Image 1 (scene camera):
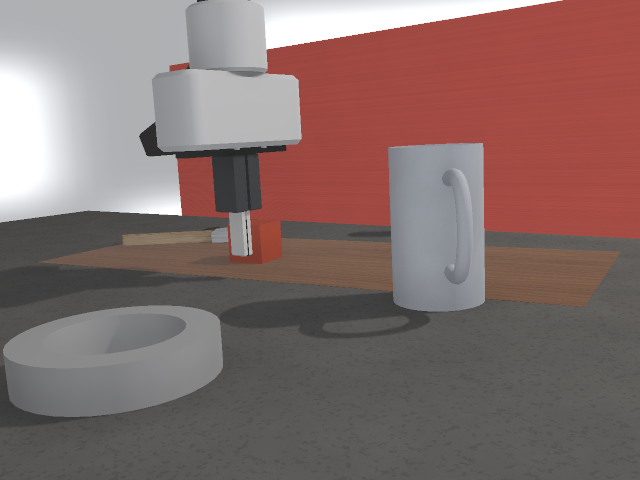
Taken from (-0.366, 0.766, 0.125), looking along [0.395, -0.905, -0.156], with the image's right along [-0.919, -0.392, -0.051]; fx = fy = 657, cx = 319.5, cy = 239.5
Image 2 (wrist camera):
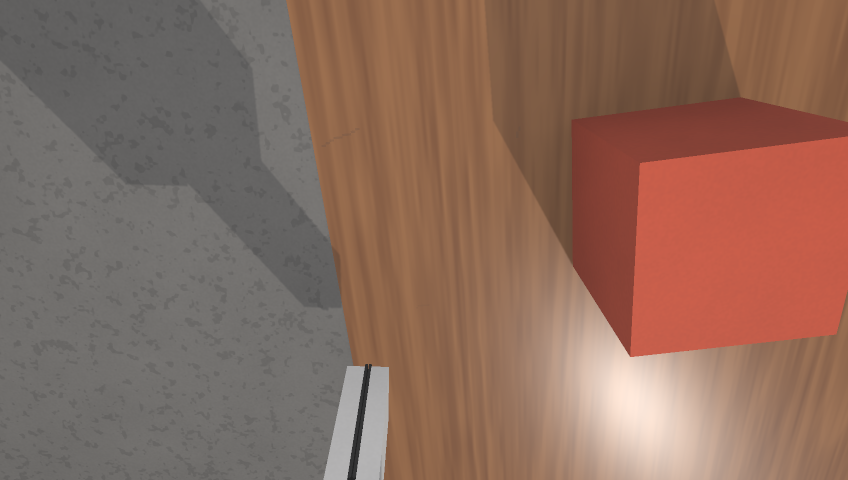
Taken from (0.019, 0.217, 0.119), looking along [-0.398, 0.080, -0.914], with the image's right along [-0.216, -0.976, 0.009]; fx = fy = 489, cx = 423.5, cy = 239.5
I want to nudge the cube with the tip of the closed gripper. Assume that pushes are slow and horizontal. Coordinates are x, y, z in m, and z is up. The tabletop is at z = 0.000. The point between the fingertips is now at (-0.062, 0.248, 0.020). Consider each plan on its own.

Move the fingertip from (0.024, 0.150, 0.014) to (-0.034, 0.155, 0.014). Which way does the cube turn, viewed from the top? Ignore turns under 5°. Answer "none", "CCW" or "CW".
CW

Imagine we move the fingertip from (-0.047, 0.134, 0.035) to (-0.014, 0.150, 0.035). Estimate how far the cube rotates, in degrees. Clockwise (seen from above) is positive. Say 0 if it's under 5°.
-21

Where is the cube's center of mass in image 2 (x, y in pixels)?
(690, 215)

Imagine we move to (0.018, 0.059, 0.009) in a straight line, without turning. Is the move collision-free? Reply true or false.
false

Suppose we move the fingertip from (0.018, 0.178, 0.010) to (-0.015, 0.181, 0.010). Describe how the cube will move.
It slides, and turns counterclockwise by about 15° (seen from above).

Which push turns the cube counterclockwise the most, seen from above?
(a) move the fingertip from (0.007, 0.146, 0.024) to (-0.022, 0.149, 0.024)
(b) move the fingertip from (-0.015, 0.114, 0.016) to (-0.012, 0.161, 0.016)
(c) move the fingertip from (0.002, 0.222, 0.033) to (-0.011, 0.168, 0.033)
(b)

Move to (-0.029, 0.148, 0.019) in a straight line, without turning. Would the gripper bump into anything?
Yes

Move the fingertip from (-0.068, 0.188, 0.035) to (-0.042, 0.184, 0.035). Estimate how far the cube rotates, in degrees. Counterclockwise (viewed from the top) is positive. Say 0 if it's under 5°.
-21

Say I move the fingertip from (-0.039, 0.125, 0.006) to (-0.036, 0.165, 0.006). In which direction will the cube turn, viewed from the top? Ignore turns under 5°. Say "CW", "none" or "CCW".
CW
